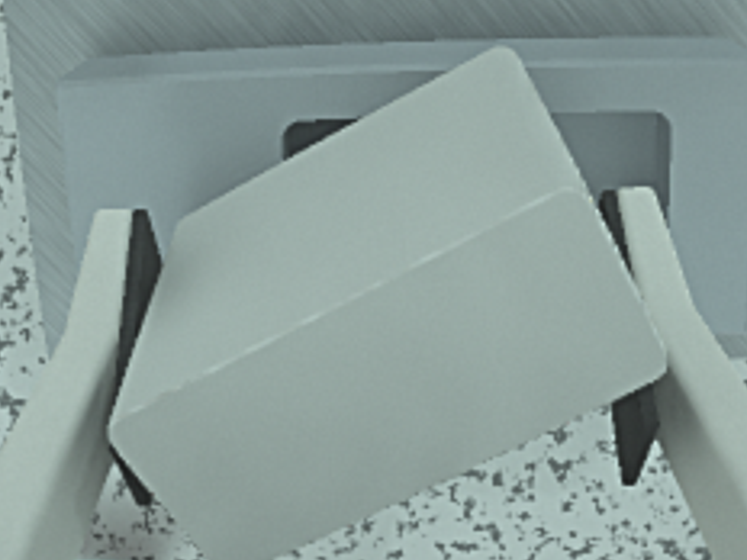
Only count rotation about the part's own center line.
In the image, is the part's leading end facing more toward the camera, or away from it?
away
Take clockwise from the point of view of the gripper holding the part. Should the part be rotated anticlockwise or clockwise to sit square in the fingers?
clockwise
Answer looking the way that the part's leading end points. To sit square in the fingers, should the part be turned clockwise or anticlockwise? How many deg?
27° clockwise
